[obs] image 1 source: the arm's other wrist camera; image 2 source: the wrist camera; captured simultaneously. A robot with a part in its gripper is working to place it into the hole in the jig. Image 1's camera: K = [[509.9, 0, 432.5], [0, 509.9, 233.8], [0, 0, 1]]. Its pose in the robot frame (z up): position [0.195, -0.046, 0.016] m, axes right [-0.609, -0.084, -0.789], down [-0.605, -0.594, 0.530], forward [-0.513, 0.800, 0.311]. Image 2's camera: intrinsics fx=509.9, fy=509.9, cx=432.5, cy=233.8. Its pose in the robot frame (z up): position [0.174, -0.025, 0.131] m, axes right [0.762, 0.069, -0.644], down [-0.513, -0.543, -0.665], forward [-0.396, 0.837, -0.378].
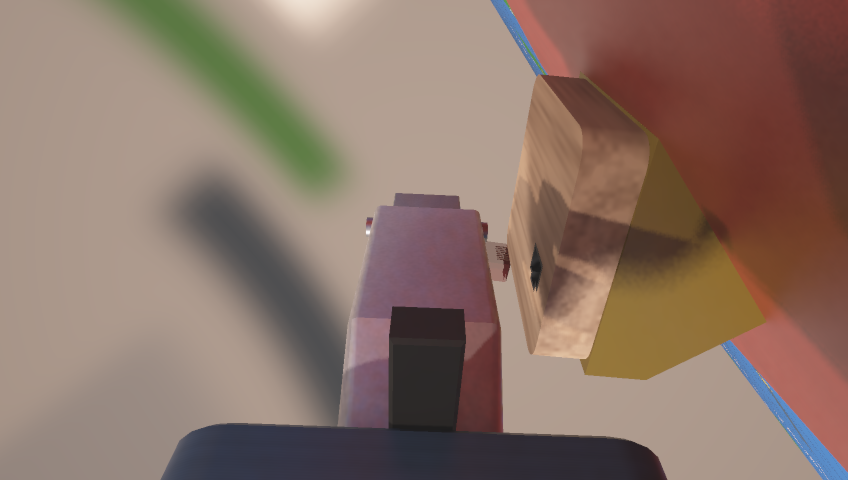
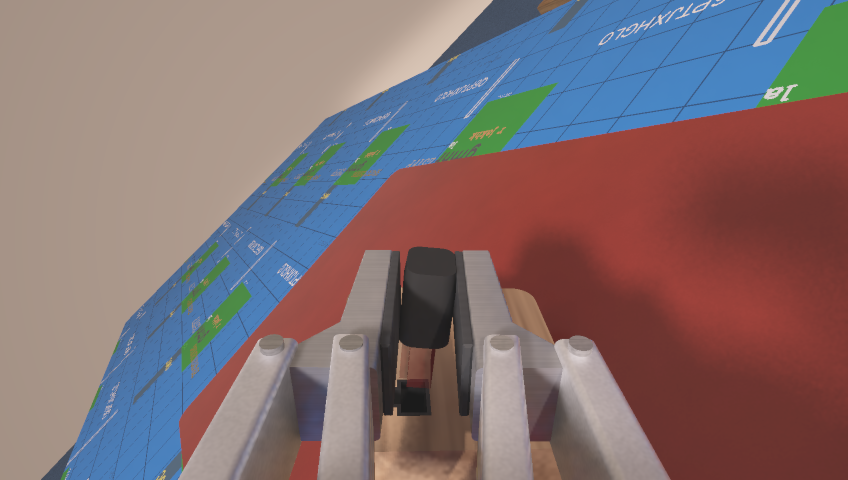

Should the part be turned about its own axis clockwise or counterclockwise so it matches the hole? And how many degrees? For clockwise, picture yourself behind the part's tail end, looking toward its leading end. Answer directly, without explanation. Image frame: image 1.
counterclockwise, 3°
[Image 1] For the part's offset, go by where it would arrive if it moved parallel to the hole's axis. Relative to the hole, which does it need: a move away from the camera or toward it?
away
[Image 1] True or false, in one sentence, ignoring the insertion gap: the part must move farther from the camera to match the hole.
True, it must move farther from the camera.
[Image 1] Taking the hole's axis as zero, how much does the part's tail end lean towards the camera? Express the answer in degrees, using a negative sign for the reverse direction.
2
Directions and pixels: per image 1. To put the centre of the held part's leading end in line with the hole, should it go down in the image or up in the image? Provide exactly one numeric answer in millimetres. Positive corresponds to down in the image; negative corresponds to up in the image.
0
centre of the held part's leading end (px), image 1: (506, 262)
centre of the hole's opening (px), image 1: (536, 266)
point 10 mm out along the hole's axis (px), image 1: (504, 263)
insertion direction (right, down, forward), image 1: [1.00, 0.09, 0.02]
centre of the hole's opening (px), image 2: (413, 396)
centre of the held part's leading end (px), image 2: (418, 373)
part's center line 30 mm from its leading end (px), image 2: (429, 283)
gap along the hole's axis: 10 mm
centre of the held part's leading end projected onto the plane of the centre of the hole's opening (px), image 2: (417, 399)
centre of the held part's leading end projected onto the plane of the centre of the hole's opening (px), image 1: (537, 265)
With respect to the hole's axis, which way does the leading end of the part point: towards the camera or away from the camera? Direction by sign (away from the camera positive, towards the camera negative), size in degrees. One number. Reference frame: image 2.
0
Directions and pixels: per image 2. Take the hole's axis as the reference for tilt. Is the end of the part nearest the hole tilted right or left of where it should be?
left
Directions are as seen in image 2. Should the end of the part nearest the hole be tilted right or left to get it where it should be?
right
